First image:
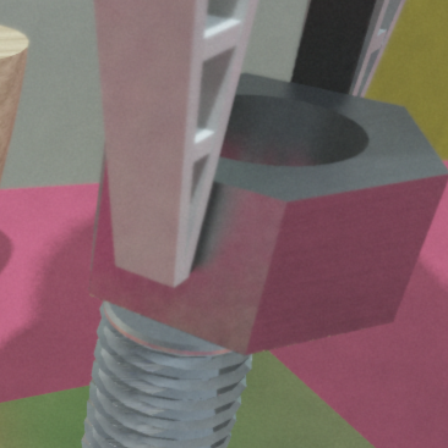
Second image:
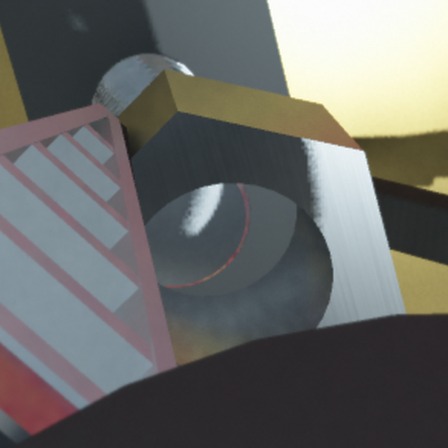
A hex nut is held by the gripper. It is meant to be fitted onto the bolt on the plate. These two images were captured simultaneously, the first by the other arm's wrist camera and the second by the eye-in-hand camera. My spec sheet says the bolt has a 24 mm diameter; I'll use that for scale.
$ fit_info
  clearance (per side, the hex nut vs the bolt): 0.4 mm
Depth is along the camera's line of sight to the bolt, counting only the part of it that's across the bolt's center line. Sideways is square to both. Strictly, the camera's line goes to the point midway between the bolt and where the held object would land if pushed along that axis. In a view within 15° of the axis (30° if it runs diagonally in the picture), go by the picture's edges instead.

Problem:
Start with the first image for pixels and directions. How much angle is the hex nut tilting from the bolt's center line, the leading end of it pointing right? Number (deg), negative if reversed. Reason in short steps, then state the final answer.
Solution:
Leading end at (229, 268)
20 mm back along its center line: (262, 130)
If it were straight, that would be at (262, 130)
The difference has a component of 0.0 px right
At about 8.29 px/mm, that's 0.0 / 8.29 = 0.0 mm
Its tail end leans asin(0.0 / 20) = 0° that way
=> 0

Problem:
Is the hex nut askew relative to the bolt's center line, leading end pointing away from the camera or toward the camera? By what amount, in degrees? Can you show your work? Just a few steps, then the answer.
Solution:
If it were straight, the hex nut would be seen about 62° from end-on
It's seen about 62° from end-on
Its tail end leans 62 - 62 = 0°
=> 0 deg

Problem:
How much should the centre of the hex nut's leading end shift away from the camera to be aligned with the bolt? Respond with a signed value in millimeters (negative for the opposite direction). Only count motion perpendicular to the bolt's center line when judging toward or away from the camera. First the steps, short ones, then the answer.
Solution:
The first image: leading end at (229, 268), bolt at (182, 304)
The second image: leading end at (208, 214), bolt at (173, 218)
Let g be the gap along the axis, d the offset away from the first image's camera, and s the offset to the right in the first image
s ≈ 5.3 mm
In the first image it looks 6.1 mm out along the axis: 0.86 g + 0.5 d - 0.01 s = 6.1
In the second image it looks 4.9 mm across the axis (right is positive): -0.82 d + 0.58 s = 4.9
Solving: g = 8.4 mm, d = -2.2 mm
=> +2.2

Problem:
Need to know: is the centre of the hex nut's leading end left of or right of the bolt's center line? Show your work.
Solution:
Leading end at (229, 268), bolt at (182, 304)
Gap along the axis ≈ 8.4 mm
Pushed straight on, it lands at (217, 318)
Its miss has a component of 37.4 px right
Scale that way ≈ 7.01 px/mm
Offset = 37.4 / 7.01 = 5.3 mm
=> right
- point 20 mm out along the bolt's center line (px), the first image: (208, 179)
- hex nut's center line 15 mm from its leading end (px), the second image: (223, 261)
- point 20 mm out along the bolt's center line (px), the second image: (187, 279)
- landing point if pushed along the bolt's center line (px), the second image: (201, 193)
